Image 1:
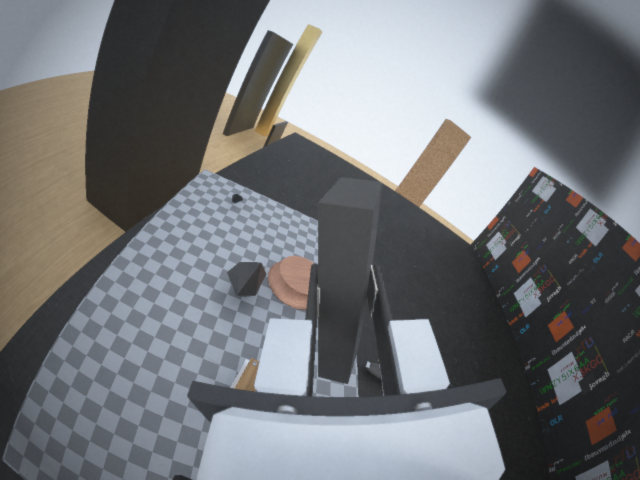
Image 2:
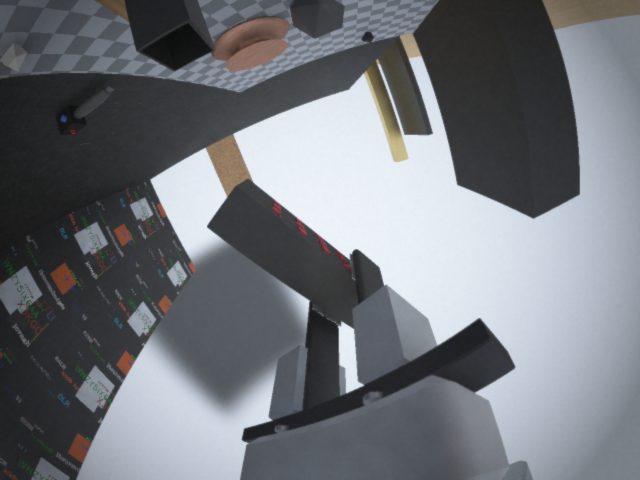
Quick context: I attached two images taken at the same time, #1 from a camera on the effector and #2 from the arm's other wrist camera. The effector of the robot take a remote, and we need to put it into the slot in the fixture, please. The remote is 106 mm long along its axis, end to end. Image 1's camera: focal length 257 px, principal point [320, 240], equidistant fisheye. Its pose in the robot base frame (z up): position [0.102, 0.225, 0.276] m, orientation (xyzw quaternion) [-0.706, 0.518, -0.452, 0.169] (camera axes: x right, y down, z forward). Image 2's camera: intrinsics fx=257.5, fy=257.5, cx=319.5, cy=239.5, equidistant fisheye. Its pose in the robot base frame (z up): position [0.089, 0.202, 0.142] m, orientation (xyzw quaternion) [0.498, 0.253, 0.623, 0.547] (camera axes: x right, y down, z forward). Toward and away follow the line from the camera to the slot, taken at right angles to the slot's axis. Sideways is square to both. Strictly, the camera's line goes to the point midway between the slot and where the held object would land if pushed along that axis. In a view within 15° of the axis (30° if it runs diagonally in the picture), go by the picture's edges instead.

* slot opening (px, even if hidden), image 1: [292, 387]
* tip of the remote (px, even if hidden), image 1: [339, 360]
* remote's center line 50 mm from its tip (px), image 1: [345, 303]
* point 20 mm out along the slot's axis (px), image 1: [303, 380]
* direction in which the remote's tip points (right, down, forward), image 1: [0.00, 0.87, 0.50]
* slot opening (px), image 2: [180, 49]
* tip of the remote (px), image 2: [229, 199]
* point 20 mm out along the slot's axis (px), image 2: [194, 89]
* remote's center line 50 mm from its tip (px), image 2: [324, 271]
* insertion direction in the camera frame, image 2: [-0.34, -0.86, -0.38]
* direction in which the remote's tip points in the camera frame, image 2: [-0.74, -0.59, -0.31]
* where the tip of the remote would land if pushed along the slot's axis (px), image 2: [171, 52]
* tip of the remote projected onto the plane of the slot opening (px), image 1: [296, 391]
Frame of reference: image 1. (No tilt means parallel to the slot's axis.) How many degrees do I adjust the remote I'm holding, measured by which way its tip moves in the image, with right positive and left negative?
-27°
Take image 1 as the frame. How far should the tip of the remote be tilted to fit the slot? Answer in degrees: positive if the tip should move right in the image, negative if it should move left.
-27°
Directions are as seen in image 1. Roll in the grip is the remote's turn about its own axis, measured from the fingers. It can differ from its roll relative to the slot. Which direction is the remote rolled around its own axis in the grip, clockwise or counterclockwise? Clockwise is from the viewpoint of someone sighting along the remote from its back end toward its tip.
clockwise
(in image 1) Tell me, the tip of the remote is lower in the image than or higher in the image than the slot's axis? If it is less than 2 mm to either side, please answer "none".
lower
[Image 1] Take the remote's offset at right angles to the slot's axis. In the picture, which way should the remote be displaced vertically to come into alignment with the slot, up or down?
Up
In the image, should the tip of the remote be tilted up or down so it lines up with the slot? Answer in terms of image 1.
up
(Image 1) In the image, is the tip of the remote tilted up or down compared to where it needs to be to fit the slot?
down
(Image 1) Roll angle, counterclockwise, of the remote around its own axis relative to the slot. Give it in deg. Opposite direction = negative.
-3
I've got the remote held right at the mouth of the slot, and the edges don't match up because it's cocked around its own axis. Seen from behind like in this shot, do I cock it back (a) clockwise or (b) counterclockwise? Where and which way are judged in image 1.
b
